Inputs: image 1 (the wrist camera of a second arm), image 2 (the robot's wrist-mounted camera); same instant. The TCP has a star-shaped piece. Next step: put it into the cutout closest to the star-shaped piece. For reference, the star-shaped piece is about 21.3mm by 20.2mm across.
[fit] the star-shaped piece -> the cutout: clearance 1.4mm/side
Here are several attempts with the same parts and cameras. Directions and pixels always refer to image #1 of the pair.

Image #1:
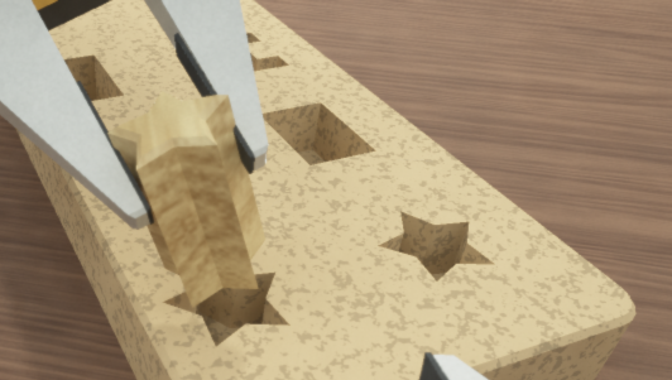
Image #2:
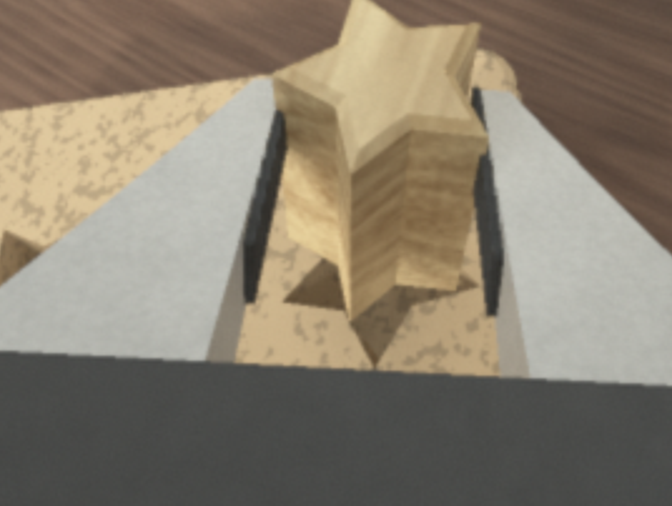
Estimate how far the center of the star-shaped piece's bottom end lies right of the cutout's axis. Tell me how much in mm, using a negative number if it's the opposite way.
-2.7

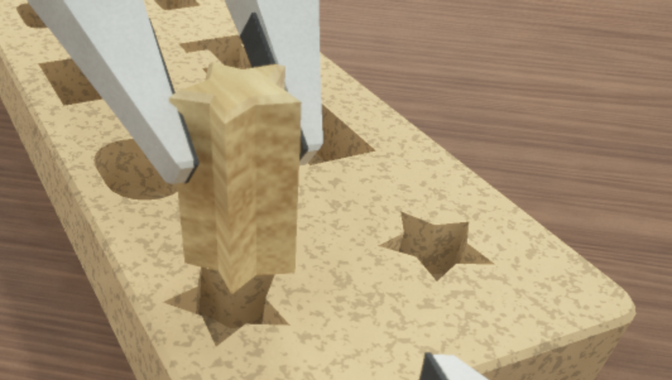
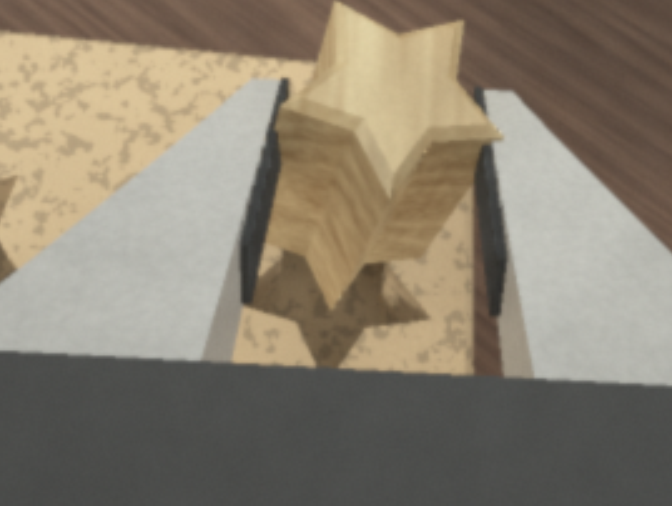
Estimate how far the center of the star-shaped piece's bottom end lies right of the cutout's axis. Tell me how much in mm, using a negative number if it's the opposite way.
+1.8

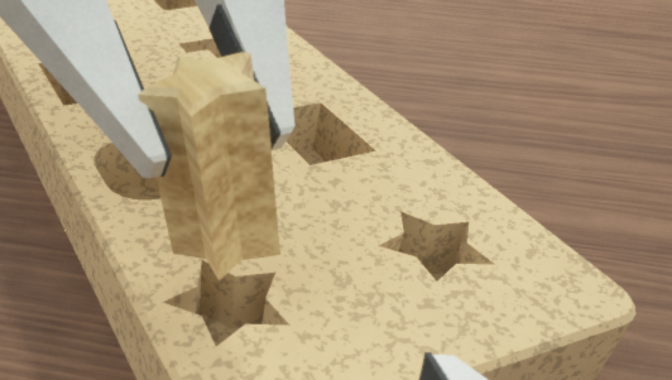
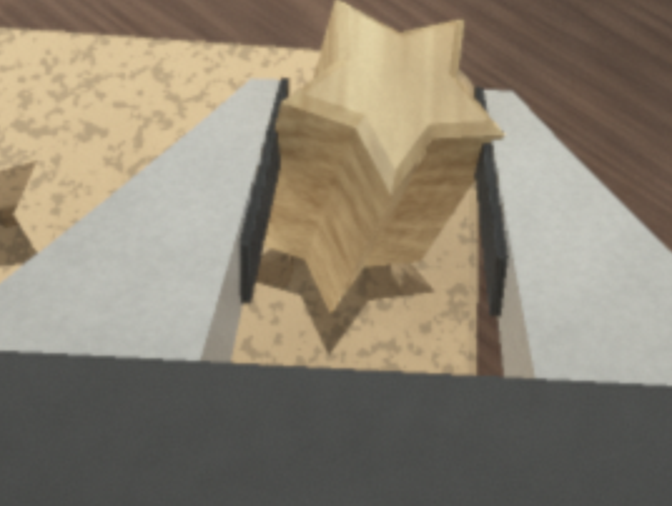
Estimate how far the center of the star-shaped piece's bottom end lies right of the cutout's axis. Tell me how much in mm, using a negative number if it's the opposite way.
-1.0
